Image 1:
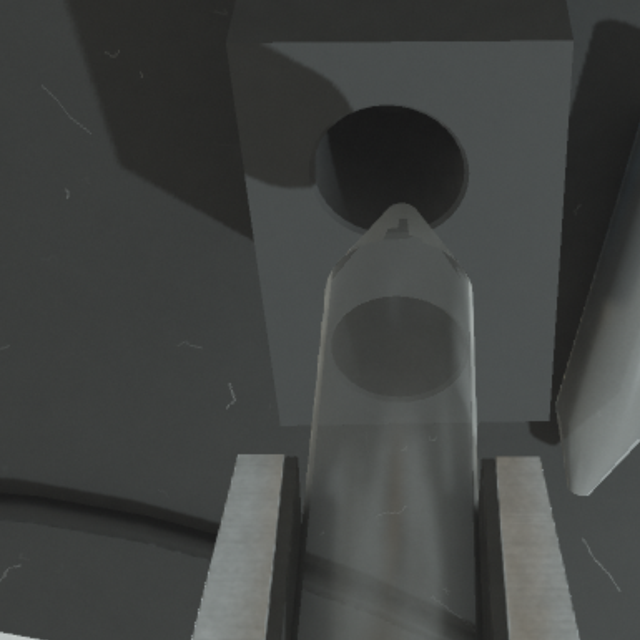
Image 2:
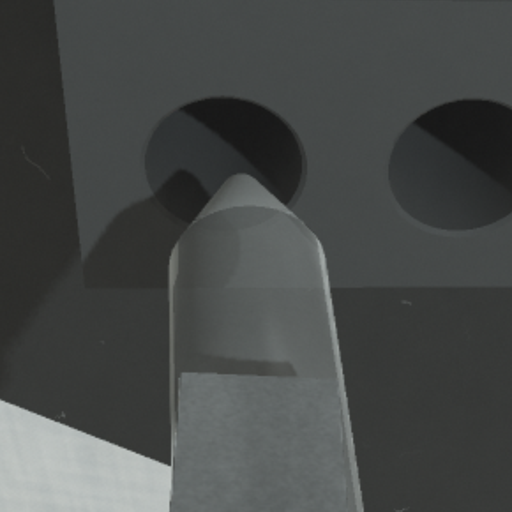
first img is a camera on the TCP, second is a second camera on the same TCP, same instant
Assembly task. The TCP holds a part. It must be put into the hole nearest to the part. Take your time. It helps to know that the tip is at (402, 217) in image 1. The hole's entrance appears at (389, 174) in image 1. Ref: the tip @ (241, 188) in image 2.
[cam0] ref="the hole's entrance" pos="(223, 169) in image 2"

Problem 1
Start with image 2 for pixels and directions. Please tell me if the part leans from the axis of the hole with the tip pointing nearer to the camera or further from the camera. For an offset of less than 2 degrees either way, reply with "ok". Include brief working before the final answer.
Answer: If it were straight, the part would be seen about 34° from end-on
It's seen about 35° from end-on
Its rear end leans 35 - 34 = 1° further from the camera, so its tip points nearer to the camera
Answer: ok
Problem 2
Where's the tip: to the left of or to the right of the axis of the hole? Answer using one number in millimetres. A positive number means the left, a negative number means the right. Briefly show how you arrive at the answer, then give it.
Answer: Tip at (241, 188), hole at (223, 169)
Gap along the axis ≈ 8.2 mm
Pushed straight in, it lands at (240, 158)
Its miss has a component of 16.6 px to the right
Scale that way ≈ 6.59 px/mm
Offset = 16.6 / 6.59 = 2.5 mm
Answer: -2.5
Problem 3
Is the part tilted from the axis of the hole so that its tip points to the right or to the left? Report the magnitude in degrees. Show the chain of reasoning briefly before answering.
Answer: Tip at (241, 188)
30 mm back along its center line: (251, 320)
If it were straight, that would be at (243, 318)
The difference has a component of 8.1 px to the right
At about 7.64 px/mm, that's 8.1 / 7.64 = 1.1 mm
Its rear end leans asin(1.1 / 30) = 2° that way, so its tip points to the left
Answer: left, 2 degrees
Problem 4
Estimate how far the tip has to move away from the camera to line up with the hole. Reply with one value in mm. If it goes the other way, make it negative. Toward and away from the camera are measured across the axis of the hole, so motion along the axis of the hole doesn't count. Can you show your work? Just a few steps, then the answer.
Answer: Image 2: tip at (241, 188), hole at (223, 169)
Image 1: tip at (402, 217), hole at (389, 174)
Let g be the gap along the axis, d the offset away from image 2's camera, and s the offset to the right in image 2
s ≈ 2.5 mm
In image 2 it looks 2.8 mm out along the axis: 0.55 g + 0.84 d - 0.01 s = 2.8
In image 1 it looks 2.2 mm across the axis (right is positive): -1.0 d + 0.07 s = 2.2
Solving: g = 8.2 mm, d = -2.0 mm
Answer: +2.0
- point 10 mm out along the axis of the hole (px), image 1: (388, 210)
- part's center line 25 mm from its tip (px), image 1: (398, 323)
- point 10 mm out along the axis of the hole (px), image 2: (224, 207)
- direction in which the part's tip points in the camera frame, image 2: [-0.11, -0.69, 0.72]
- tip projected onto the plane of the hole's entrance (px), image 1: (402, 187)
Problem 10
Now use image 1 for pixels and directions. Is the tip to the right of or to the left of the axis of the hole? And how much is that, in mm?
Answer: right, 2.2 mm
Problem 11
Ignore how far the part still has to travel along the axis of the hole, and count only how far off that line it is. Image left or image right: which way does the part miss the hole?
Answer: Image right
